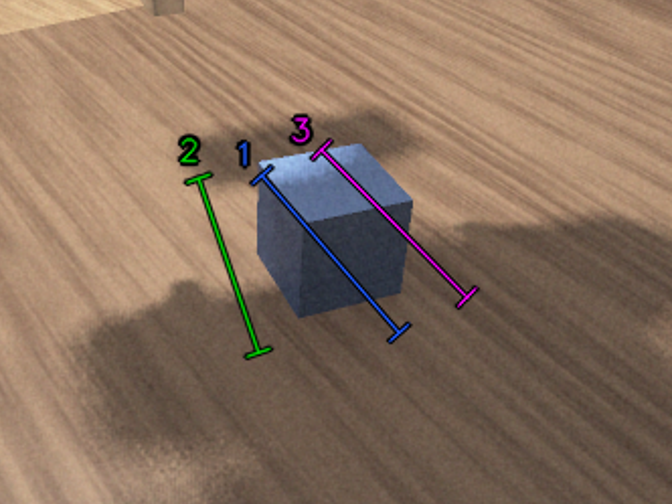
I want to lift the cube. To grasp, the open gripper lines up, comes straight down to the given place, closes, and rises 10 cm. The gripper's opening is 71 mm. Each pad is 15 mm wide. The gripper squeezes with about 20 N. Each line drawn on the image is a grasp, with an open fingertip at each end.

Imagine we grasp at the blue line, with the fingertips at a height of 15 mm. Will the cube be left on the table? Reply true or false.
false
